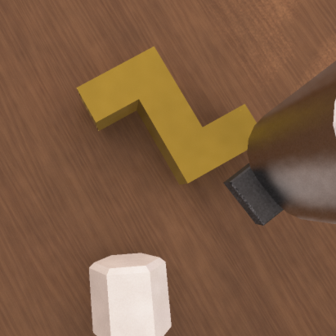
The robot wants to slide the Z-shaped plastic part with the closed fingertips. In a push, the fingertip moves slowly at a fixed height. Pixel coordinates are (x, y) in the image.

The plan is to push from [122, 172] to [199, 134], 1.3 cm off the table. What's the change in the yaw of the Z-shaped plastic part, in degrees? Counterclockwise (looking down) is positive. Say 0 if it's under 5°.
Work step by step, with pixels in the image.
In the image, it goes mostly right.
The center of mass is at [167, 118].
The push's line passes below the center of mass.
Pushing right, below the center of mass, turns it counterclockwise.
Answer: 31
